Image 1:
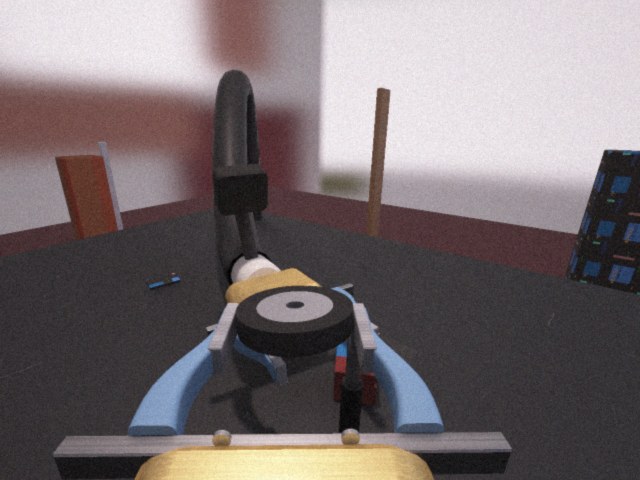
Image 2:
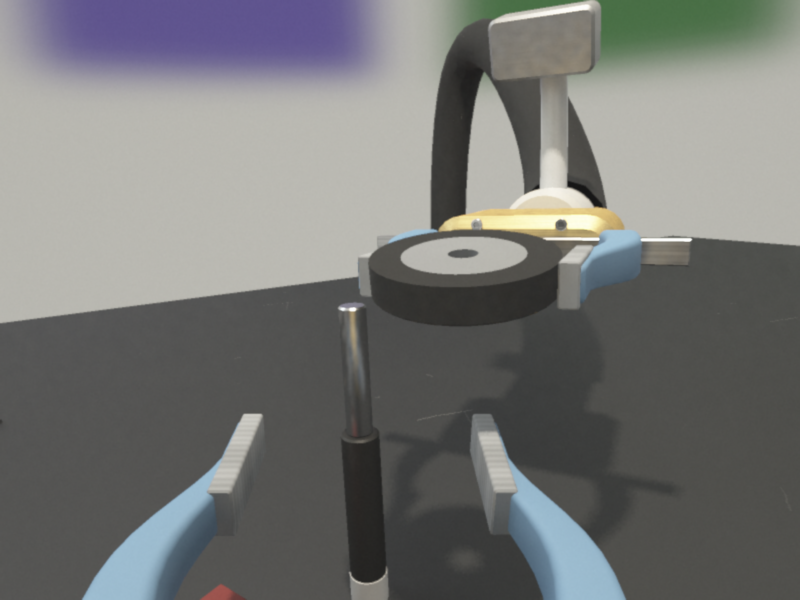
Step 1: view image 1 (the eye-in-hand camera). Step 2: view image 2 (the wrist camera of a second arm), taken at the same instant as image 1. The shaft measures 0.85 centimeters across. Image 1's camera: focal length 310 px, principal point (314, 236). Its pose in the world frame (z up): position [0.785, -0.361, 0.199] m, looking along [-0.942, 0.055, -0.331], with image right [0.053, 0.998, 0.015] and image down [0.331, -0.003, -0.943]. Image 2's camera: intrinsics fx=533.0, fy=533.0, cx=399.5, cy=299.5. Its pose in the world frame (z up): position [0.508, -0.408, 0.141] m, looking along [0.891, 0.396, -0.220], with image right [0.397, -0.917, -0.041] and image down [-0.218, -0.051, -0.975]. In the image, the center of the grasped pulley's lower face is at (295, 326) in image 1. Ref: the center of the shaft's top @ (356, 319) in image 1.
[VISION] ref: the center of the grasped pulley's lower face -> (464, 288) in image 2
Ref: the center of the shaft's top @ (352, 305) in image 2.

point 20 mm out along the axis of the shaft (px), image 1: (359, 285)
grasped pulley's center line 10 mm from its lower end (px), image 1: (295, 306)
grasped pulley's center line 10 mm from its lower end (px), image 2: (463, 256)
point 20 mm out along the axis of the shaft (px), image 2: (348, 239)
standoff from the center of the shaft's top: 4.4 mm
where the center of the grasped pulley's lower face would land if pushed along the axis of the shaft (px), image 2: (464, 302)
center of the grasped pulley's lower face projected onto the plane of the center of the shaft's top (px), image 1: (295, 333)

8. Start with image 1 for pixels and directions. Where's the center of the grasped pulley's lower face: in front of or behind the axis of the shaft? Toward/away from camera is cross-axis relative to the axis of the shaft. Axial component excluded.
in front

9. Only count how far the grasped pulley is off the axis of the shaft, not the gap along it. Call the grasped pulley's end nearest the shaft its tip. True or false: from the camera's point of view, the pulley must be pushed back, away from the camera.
True

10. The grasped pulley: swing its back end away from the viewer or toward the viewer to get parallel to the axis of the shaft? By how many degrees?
9° toward

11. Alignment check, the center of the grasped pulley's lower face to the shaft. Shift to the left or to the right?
right
